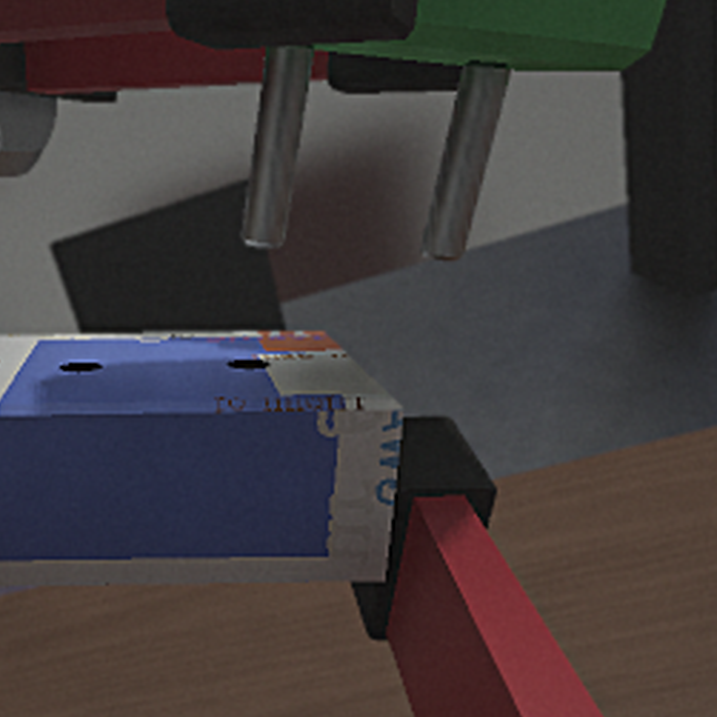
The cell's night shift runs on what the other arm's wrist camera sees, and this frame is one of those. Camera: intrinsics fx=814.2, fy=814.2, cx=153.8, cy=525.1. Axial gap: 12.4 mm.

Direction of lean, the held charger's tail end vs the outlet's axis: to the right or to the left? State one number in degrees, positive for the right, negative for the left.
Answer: 6.4
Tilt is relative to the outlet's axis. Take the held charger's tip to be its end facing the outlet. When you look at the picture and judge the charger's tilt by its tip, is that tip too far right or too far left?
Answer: The tip is too far left.
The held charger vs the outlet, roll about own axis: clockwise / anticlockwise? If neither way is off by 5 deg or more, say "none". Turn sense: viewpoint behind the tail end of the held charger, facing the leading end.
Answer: anticlockwise
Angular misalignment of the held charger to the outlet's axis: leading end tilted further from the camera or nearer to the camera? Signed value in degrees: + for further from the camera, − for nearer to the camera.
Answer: 4.0
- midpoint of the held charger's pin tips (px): (352, 251)
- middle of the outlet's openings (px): (164, 365)
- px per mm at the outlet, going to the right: 8.8
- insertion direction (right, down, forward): [0.02, 0.92, 0.40]
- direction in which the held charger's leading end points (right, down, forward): [-0.09, 0.88, 0.48]
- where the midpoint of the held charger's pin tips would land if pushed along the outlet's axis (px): (343, 371)
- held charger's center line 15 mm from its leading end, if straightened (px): (365, 84)
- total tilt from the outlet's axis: 7.6 deg
